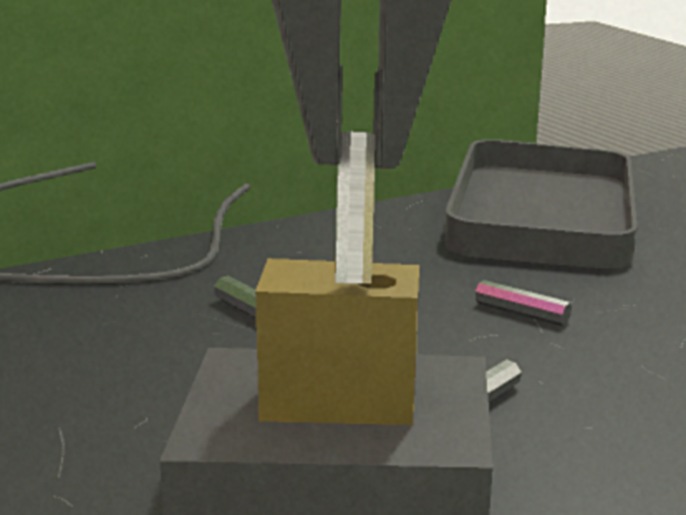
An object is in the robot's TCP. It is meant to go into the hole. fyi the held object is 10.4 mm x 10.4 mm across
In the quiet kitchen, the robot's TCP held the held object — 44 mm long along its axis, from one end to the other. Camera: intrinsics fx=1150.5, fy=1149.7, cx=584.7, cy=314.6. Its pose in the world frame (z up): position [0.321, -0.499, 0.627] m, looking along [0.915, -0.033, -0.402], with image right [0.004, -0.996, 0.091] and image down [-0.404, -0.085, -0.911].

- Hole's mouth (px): (376, 281)
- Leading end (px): (352, 282)
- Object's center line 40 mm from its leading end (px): (356, 148)
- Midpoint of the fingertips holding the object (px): (356, 166)
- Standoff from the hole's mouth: 0.003 m
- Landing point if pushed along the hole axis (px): (352, 291)
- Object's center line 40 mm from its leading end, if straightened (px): (354, 153)
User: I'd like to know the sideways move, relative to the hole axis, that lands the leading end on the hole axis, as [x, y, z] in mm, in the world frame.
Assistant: [9.4, -5.6, 0.0]
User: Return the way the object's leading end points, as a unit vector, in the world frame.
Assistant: [-0.37, -0.05, -0.93]
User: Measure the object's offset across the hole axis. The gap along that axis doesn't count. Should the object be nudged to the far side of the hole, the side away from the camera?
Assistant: Yes
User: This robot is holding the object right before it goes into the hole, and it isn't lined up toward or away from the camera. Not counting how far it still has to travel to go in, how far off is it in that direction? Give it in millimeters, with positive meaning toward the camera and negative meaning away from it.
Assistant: +8 mm
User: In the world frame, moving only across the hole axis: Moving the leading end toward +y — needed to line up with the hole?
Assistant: No
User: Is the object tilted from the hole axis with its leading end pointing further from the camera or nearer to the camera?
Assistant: Nearer
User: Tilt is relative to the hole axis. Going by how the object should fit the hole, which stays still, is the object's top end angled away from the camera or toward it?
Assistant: The top end is angled 22 degrees away from the camera.
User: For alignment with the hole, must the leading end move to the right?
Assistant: Yes
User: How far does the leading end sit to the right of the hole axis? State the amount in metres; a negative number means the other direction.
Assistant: -0.007
